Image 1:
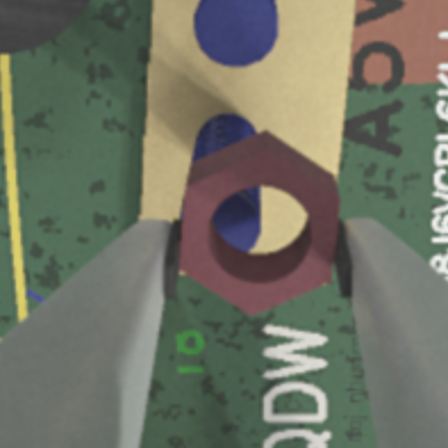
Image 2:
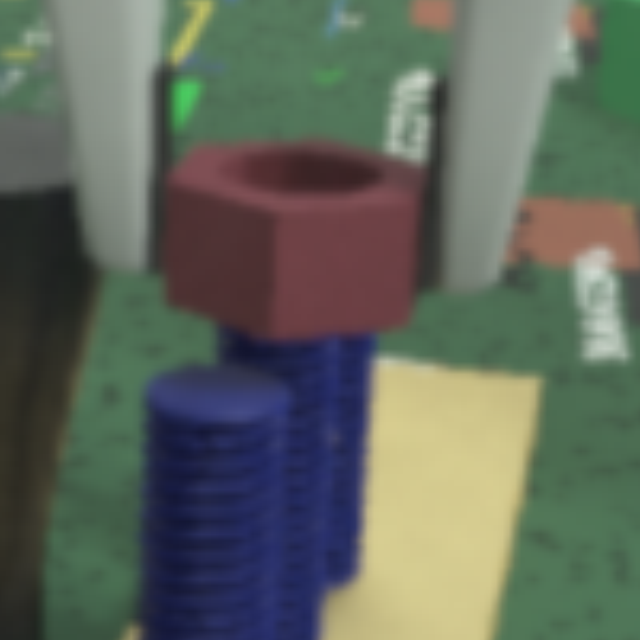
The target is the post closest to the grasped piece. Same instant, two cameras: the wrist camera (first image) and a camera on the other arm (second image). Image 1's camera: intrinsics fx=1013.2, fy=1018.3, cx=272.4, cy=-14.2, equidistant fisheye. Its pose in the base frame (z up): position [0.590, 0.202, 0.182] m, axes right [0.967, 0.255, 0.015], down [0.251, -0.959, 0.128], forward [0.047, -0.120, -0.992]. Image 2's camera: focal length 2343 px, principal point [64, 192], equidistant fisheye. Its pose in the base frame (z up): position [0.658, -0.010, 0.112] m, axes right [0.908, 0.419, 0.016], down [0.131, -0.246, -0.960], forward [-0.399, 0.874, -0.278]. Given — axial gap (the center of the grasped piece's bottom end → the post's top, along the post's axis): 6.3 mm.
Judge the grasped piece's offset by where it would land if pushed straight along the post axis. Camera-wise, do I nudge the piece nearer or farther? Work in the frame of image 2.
nearer
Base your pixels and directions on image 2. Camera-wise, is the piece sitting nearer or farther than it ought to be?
farther
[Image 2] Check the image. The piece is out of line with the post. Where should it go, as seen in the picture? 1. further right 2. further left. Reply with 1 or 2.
2
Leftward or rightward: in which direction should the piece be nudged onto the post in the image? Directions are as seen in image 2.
Leftward
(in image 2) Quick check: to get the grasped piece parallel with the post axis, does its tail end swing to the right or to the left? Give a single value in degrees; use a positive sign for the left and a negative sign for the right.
0
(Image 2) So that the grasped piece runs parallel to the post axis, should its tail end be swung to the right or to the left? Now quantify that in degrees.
0 degrees
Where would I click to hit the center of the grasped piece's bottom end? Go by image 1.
[259, 208]
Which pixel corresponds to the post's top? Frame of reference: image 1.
[219, 226]
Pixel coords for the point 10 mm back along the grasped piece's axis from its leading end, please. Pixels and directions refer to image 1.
[259, 235]
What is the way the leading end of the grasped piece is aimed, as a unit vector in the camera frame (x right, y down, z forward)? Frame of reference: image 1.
[-0.02, -0.13, 0.99]
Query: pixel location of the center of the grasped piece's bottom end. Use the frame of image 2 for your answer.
[296, 296]
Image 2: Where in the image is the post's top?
[216, 388]
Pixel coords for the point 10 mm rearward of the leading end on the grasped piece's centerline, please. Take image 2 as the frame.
[301, 175]
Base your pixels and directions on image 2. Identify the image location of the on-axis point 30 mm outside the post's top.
[230, 10]
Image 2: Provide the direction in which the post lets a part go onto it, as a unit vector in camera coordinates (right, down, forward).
[-0.02, 0.96, 0.28]
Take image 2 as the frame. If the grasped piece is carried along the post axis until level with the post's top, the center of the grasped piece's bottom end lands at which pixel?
[292, 371]
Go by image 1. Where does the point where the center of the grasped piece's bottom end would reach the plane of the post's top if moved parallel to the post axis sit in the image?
[259, 192]
